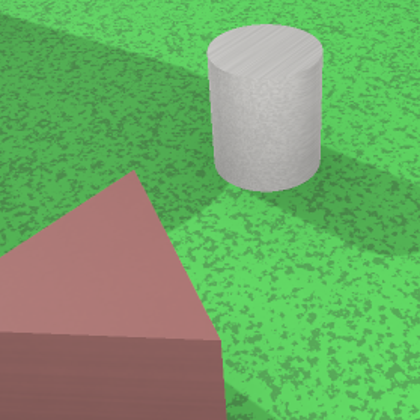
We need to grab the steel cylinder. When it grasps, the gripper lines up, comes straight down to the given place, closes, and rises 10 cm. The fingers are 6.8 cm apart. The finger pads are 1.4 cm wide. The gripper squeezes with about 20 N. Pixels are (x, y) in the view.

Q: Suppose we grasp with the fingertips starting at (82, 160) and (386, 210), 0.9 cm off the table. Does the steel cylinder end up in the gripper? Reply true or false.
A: false
